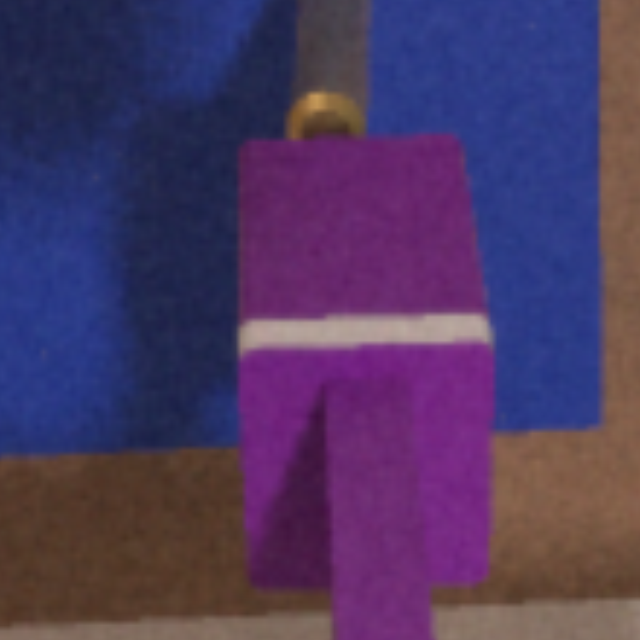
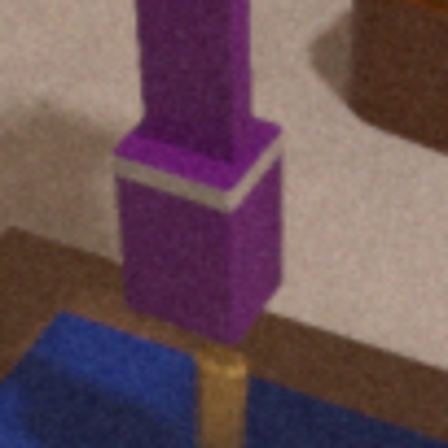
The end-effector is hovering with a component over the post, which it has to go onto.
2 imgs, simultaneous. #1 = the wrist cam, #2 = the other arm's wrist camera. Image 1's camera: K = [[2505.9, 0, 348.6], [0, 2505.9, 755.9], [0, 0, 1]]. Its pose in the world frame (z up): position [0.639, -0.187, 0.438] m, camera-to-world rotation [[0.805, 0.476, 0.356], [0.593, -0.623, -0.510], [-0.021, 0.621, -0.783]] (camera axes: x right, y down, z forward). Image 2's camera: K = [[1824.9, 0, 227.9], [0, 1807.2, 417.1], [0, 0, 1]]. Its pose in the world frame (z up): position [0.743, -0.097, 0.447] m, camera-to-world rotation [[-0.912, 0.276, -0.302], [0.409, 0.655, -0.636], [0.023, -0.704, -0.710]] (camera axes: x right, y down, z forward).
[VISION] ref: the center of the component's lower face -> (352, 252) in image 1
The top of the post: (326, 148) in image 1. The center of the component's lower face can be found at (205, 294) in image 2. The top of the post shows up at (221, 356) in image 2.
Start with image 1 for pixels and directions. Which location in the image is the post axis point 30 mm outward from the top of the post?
(310, 398)
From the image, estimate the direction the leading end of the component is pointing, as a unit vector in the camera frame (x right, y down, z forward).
[-0.03, -0.64, 0.77]
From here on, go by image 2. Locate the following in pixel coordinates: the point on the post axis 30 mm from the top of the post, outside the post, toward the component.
(227, 159)
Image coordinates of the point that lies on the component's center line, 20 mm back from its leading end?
(199, 161)
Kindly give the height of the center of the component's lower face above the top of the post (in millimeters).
10.8 mm
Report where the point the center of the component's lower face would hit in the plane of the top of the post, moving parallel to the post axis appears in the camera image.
(204, 360)
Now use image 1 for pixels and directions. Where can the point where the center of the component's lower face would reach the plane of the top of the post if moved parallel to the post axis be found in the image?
(355, 171)
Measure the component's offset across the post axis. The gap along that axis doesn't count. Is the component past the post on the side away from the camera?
Yes
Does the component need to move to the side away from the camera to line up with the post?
No
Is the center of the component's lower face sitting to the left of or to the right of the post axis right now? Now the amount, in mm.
Right, 1.8 mm
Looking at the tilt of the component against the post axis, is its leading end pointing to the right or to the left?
Left
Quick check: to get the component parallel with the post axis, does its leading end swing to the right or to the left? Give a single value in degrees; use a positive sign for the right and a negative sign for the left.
+3.2
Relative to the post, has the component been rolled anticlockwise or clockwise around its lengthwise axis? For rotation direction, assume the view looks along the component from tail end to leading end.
Clockwise
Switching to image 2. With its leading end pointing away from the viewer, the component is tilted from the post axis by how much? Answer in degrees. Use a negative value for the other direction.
+2.1
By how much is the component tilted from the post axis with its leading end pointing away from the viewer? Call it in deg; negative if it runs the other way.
+2.1
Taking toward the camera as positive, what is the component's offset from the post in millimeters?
0.8 mm
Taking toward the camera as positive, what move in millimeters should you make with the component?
-0.8 mm
